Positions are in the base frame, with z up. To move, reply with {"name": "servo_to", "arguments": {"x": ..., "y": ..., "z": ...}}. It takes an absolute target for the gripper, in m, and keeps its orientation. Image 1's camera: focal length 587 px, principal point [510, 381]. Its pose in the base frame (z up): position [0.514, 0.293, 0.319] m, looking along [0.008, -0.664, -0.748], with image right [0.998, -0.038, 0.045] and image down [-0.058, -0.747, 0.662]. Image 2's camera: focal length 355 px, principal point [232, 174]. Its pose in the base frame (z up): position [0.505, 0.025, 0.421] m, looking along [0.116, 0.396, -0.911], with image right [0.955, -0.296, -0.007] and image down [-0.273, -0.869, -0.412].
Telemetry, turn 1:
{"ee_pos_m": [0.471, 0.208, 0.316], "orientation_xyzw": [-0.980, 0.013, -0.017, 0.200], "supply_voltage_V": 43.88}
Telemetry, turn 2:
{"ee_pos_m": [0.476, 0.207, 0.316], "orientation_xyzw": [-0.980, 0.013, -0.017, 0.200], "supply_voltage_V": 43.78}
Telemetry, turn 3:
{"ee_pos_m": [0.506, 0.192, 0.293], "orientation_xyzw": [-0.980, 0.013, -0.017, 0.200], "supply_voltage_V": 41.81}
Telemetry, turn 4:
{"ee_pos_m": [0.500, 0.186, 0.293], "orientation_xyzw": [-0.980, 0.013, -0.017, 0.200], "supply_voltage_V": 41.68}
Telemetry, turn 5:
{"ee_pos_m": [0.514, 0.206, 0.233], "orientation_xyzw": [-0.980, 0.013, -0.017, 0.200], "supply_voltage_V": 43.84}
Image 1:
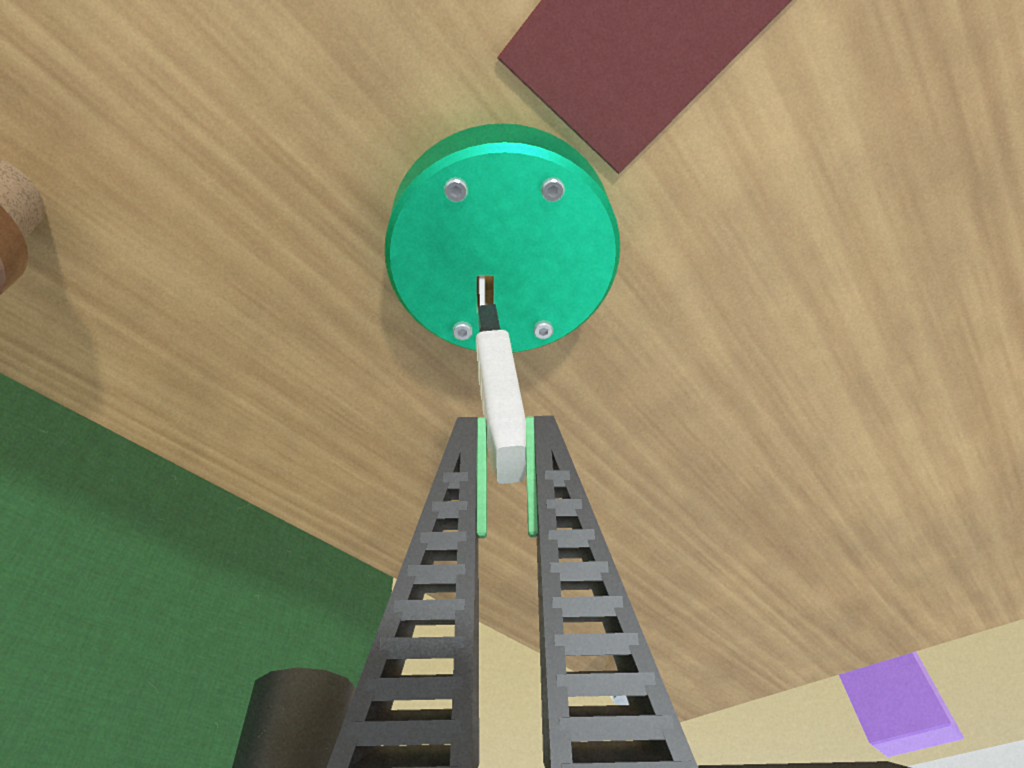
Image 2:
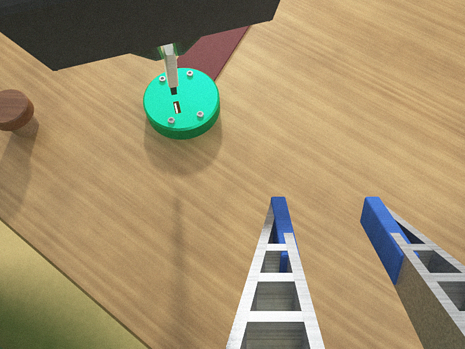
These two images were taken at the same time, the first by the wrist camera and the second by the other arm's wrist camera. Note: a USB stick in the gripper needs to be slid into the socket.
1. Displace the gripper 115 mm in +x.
{"name": "servo_to", "arguments": {"x": 0.629, "y": 0.206, "z": 0.233}}
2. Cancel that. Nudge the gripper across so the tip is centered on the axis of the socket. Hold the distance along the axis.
{"name": "servo_to", "arguments": {"x": 0.513, "y": 0.202, "z": 0.233}}
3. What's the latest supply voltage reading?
43.84 V
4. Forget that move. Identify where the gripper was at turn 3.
[0.506, 0.192, 0.293]
